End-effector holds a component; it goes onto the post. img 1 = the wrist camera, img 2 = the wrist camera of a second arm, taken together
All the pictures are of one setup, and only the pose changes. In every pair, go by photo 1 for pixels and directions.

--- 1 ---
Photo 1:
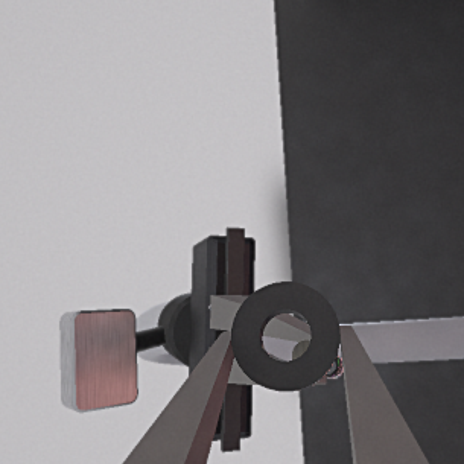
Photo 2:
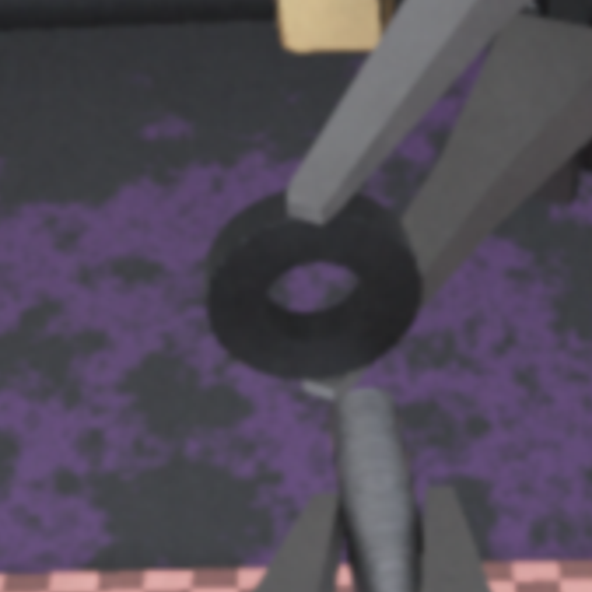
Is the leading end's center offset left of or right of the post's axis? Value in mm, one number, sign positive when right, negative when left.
-3
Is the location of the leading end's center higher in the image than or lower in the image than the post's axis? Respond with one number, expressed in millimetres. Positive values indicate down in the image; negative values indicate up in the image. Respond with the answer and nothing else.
-4
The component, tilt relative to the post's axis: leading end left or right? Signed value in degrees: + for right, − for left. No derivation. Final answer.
-5

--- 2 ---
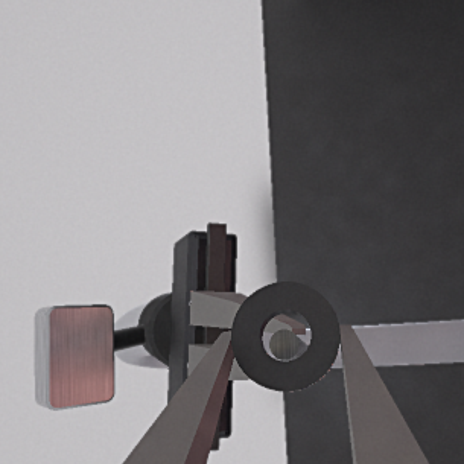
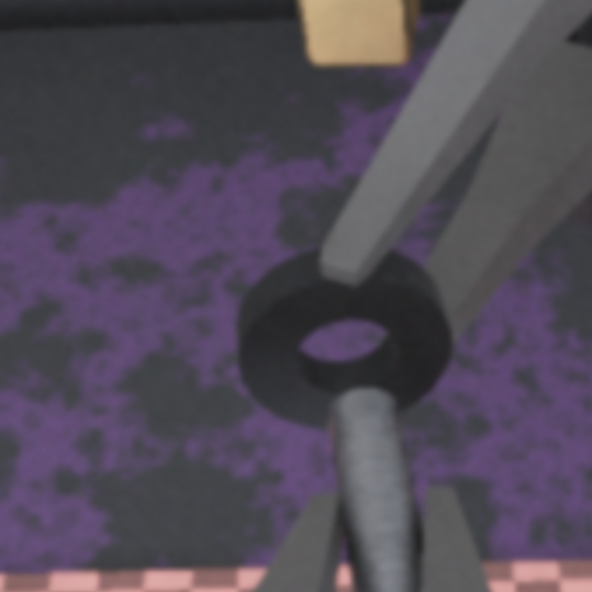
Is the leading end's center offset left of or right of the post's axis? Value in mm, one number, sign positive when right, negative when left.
3
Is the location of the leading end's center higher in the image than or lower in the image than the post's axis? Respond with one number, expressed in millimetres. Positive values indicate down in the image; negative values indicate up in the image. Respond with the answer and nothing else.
-1
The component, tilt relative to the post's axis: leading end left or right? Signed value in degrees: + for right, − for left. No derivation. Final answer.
-3

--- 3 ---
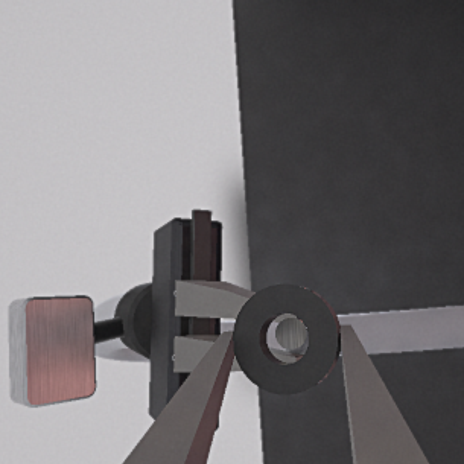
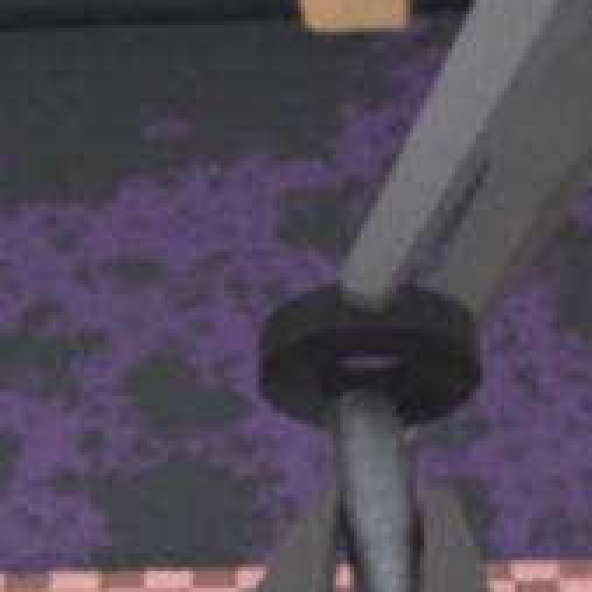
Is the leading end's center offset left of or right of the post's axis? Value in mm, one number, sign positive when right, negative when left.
0
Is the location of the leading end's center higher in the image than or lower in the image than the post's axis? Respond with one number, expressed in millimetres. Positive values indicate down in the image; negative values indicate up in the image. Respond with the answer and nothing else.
2
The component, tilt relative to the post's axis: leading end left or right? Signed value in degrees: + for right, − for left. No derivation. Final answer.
11

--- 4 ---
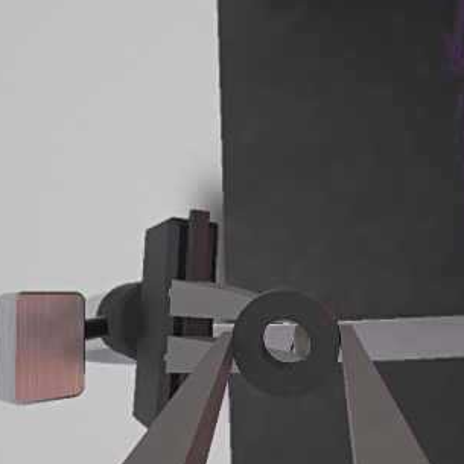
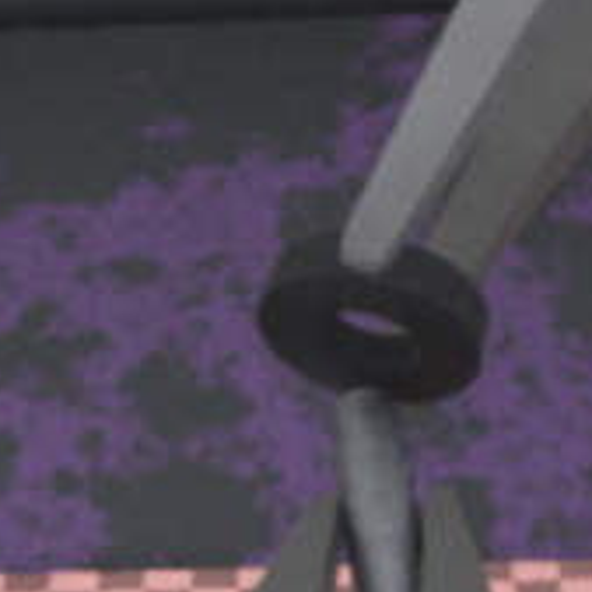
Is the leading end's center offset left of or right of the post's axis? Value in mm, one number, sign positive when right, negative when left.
-6
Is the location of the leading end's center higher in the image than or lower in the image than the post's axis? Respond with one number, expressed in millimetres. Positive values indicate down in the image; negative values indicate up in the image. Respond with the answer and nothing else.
2
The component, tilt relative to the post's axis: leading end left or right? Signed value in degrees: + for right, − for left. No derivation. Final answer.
8

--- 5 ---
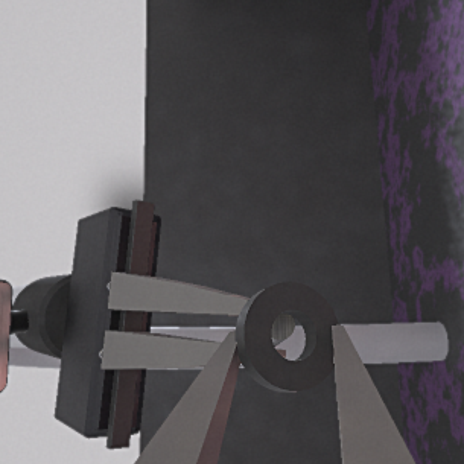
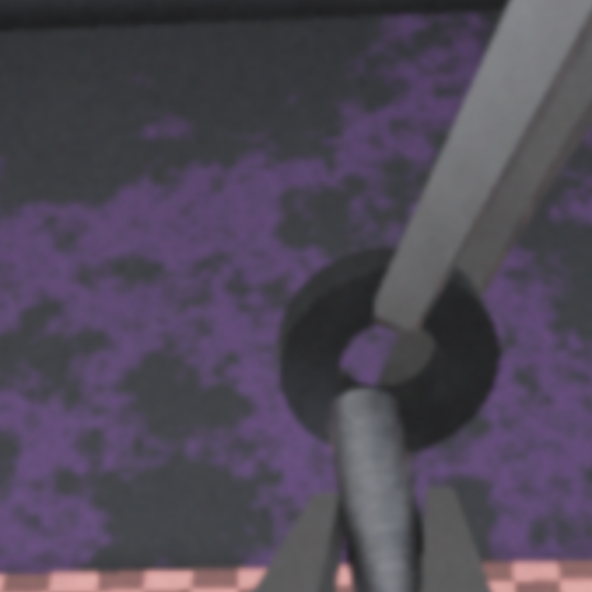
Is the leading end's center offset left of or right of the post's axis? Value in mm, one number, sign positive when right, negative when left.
0
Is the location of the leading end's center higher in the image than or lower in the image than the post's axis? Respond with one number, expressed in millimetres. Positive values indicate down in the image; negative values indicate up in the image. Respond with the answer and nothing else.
5
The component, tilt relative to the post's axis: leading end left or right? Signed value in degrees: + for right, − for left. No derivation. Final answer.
-17
